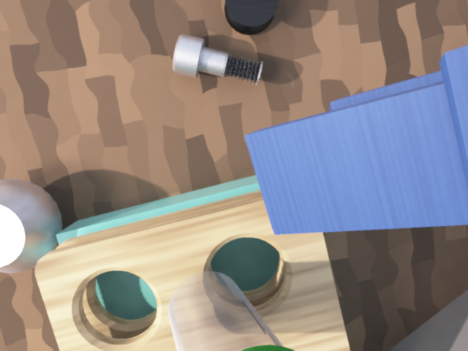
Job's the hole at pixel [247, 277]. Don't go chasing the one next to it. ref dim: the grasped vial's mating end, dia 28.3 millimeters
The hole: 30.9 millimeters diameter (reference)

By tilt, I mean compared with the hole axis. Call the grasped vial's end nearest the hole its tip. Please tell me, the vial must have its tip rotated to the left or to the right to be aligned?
To the right.

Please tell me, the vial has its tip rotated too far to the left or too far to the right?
Too far to the left.

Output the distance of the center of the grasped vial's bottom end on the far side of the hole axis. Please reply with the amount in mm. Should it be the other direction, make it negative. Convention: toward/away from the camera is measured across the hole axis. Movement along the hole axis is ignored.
8.7

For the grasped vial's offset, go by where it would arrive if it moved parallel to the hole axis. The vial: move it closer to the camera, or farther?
Closer

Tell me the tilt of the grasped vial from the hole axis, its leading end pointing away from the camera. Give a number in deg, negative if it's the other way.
1

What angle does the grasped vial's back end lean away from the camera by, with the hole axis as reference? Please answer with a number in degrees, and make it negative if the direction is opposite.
-1

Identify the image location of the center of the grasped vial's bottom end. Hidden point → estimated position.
(205, 306)

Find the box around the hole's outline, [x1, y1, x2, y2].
[208, 238, 287, 314]

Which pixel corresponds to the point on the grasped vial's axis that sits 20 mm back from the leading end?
(217, 331)

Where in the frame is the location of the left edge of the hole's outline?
(208, 278)

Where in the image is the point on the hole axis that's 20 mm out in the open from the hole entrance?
(251, 298)

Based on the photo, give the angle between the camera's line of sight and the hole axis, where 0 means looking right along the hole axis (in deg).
21

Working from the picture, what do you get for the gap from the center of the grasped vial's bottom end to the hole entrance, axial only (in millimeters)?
6.2

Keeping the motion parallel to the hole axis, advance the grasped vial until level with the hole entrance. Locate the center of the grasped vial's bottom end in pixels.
(206, 299)
